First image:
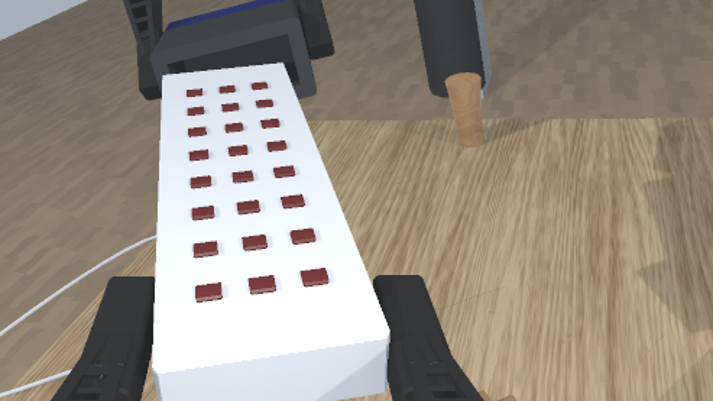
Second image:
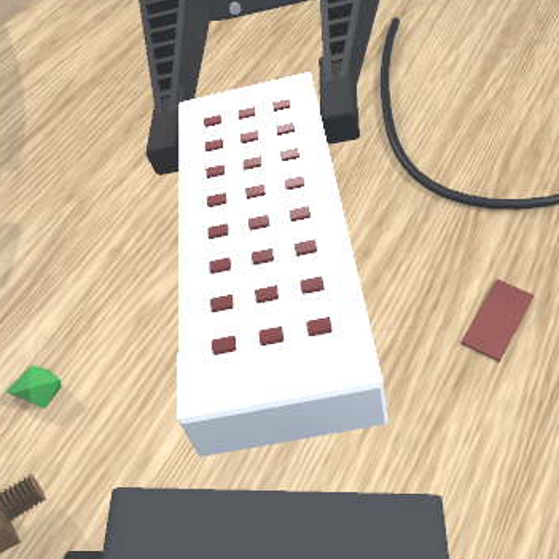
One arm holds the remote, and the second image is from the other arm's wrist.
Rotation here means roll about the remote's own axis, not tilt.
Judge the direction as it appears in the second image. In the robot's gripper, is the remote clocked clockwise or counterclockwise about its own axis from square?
clockwise
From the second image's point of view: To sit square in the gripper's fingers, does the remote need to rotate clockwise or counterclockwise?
counterclockwise
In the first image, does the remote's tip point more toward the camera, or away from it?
away
